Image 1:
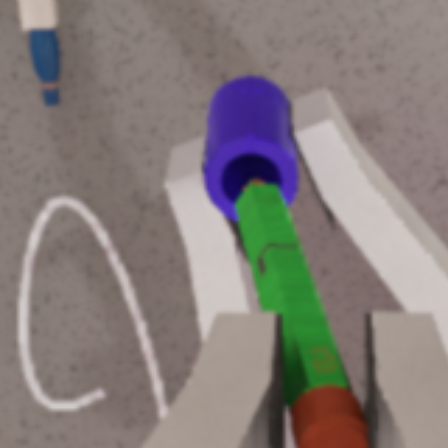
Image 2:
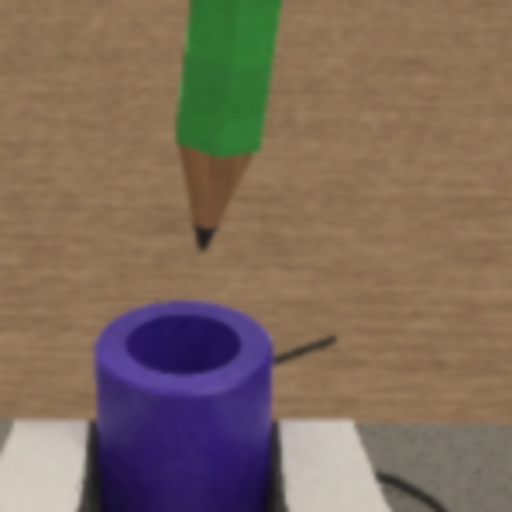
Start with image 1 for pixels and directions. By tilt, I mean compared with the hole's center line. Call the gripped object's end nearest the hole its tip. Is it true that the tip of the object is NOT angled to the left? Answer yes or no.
no

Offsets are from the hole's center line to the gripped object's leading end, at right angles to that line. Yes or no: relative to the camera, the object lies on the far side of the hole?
No

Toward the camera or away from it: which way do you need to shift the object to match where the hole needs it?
Away

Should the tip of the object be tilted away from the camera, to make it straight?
No

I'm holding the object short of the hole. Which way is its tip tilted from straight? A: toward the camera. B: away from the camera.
B
